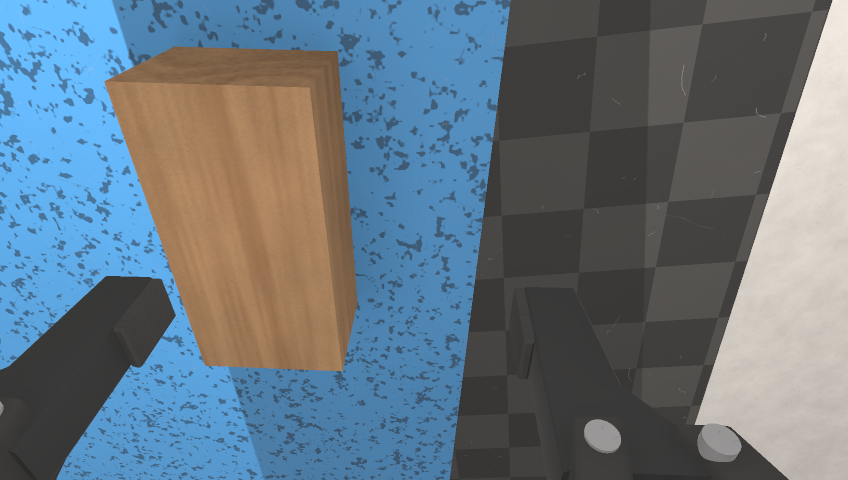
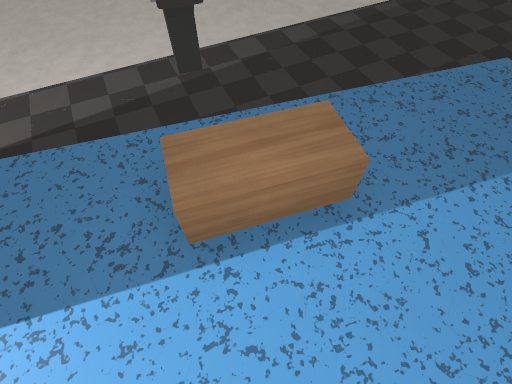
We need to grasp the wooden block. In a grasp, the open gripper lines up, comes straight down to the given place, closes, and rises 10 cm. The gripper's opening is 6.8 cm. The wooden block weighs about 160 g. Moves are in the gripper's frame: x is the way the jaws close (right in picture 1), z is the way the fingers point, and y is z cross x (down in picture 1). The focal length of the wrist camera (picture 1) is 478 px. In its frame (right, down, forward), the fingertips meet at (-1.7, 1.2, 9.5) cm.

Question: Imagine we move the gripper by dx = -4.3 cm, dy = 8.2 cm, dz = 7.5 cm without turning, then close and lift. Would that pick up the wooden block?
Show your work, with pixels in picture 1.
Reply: Open fingertips: (209, 323) and (367, 328)
Their height above the table: 2.4 cm
Way in: clear.
The fingers overlap it by 1.7 cm from their tips.
Width at the pads: 5.5 cm
Once gripped, the pads press on it head-on.
Weight: about 160 g
Center of mass: (265, 222), 5.0 cm horizontally from the middle of where it's gripped
The pads can hold that.
Answer: Yes

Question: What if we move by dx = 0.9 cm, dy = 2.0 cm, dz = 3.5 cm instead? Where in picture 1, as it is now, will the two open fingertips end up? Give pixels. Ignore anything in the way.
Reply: (281, 270) and (522, 277)

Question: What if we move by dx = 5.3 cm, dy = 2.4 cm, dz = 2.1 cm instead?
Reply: (433, 319) and (697, 326)

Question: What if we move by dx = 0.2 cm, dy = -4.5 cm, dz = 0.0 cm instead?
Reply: (92, 61) and (560, 68)

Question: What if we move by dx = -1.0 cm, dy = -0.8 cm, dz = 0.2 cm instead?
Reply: (114, 254) and (463, 262)
